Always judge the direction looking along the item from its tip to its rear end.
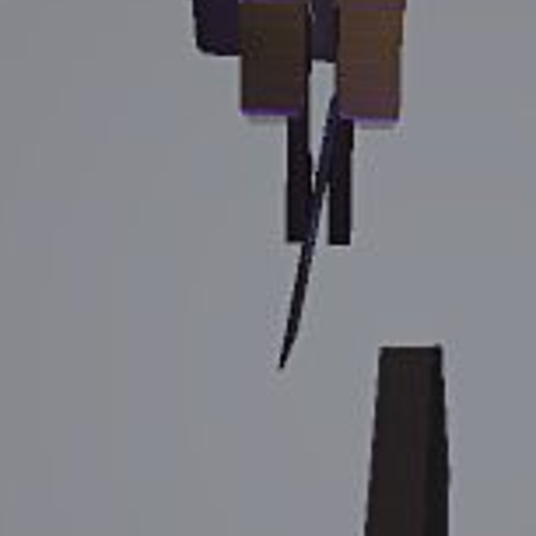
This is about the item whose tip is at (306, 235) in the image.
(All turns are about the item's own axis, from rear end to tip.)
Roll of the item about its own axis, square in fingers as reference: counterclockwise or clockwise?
Clockwise

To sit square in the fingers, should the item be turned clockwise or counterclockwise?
Counterclockwise
